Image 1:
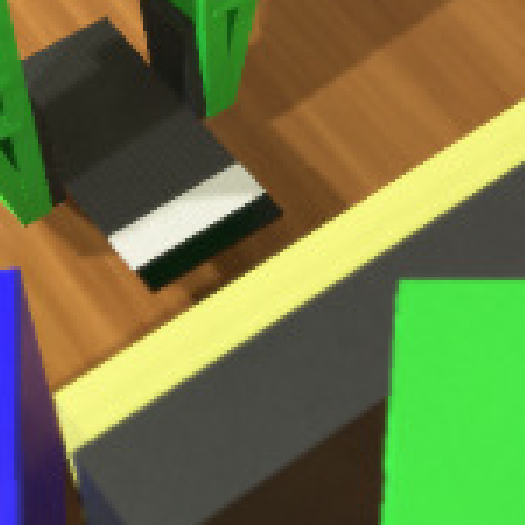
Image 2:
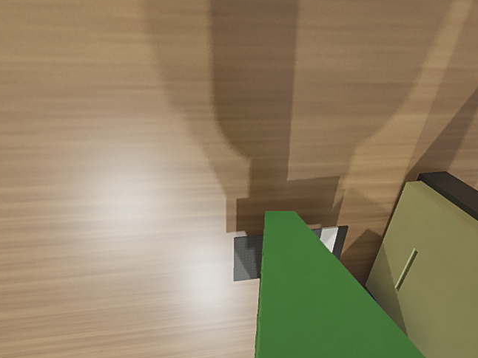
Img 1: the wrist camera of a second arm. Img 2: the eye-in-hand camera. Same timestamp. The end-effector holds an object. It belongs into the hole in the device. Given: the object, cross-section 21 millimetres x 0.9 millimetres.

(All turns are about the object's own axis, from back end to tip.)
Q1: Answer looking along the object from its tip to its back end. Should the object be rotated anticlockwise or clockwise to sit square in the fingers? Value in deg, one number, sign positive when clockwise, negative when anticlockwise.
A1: -2
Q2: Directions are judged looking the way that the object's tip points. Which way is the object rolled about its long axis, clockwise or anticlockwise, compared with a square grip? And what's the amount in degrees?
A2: 2° anticlockwise
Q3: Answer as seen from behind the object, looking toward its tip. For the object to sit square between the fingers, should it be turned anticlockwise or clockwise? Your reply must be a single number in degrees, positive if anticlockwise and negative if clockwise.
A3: -2
